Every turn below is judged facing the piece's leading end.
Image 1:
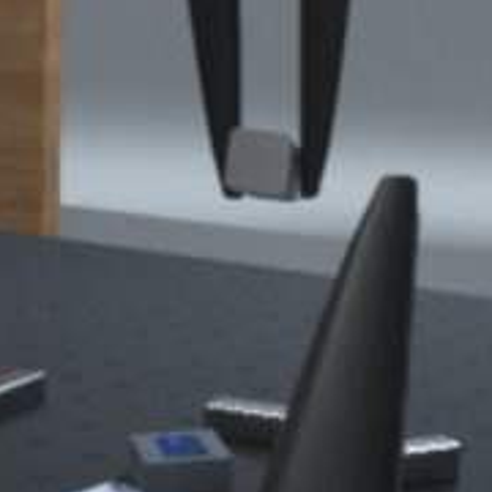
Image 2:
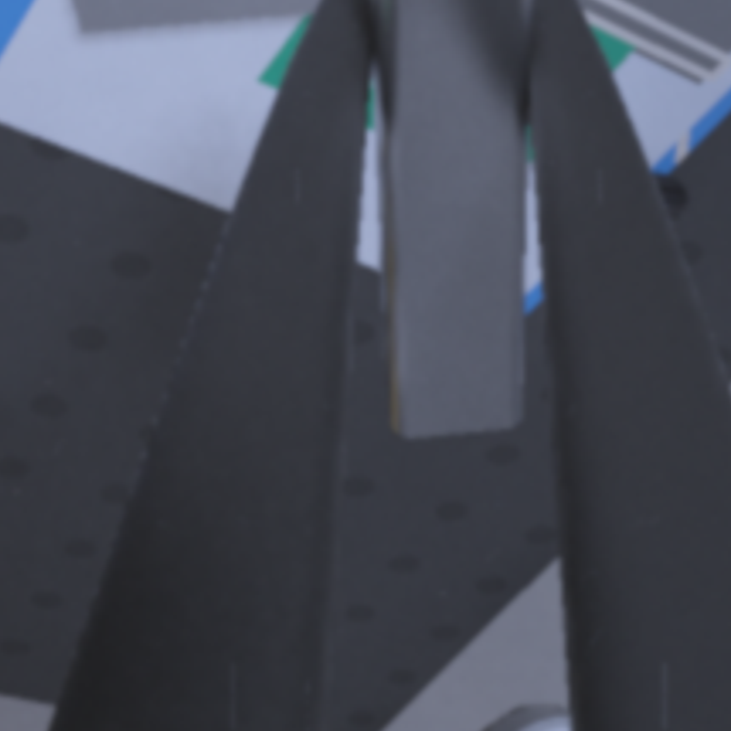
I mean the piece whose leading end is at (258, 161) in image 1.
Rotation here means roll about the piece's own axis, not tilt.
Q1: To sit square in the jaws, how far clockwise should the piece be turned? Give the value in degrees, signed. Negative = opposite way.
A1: -7.2
